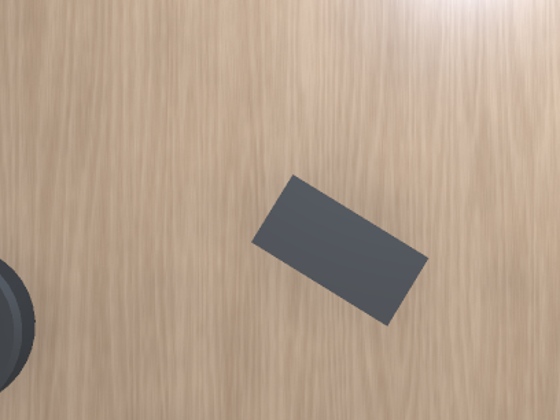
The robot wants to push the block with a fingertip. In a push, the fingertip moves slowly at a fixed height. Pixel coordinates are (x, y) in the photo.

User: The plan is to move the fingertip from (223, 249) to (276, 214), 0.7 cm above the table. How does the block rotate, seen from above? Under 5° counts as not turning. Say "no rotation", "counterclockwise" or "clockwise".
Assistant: clockwise
